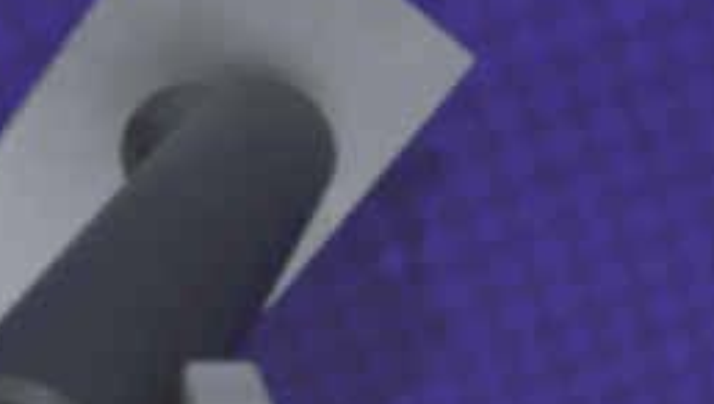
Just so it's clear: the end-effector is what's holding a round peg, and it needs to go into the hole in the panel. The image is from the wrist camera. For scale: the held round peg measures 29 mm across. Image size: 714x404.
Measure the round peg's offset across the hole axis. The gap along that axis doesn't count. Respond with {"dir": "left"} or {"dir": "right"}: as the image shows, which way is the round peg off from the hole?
{"dir": "right"}
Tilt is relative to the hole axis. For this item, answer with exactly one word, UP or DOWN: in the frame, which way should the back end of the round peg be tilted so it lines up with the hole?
UP
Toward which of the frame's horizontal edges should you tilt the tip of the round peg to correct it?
Toward the bottom edge
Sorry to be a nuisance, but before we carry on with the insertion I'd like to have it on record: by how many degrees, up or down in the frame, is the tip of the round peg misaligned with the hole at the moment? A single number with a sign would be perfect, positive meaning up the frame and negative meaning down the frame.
+7°
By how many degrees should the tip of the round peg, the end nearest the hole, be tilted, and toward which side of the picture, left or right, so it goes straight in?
17° to the left
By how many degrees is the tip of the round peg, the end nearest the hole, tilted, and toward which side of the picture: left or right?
17° to the right
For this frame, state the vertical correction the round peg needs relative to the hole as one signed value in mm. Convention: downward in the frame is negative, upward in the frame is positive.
-4.2 mm
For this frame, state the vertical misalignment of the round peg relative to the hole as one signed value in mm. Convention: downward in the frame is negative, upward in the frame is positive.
+4.2 mm
